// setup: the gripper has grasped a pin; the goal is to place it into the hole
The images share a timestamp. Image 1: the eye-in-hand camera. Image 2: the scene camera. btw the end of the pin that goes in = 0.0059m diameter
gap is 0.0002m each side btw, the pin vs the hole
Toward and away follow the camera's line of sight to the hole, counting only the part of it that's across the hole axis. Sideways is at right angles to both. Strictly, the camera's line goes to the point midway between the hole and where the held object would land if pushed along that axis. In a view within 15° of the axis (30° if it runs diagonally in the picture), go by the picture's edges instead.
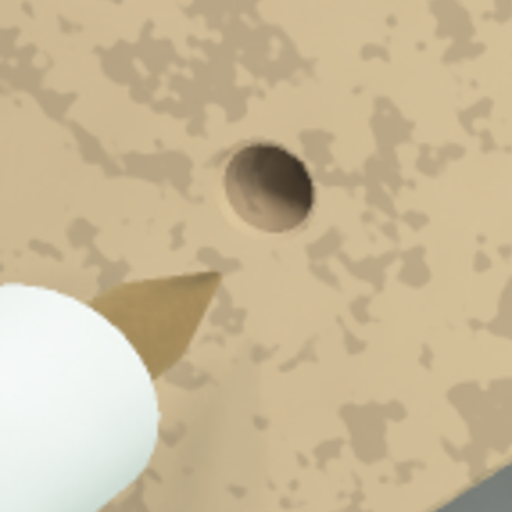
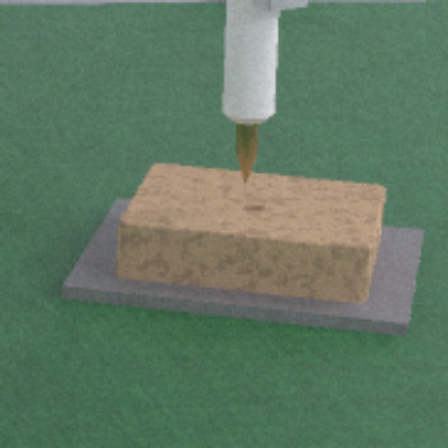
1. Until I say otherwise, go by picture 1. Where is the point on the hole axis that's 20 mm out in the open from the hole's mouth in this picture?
[95, 272]
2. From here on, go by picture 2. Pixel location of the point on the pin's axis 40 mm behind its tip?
[251, 32]
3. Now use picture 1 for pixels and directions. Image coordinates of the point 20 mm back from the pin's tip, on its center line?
[32, 402]
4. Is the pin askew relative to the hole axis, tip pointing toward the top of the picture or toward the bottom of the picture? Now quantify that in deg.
up, 4 deg
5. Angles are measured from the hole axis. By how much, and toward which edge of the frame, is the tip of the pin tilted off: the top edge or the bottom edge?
4° toward the top edge
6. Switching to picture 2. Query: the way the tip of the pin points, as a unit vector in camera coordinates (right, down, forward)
[0.01, 0.88, 0.47]
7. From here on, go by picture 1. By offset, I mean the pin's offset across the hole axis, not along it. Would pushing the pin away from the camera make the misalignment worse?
Yes
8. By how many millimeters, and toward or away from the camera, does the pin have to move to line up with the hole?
1.7 mm toward the camera.
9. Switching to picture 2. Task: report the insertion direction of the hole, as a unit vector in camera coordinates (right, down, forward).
[-0.04, 0.90, 0.42]
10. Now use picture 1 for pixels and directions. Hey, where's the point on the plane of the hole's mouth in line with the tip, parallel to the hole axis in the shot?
[273, 245]
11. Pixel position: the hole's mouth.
[264, 190]
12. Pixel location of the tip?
[215, 276]
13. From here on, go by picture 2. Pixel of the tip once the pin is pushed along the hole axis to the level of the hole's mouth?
[242, 210]
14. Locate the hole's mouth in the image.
[252, 207]
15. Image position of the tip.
[245, 182]
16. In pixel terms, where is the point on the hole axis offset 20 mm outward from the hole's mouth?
[258, 134]
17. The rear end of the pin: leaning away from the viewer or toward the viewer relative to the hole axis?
toward
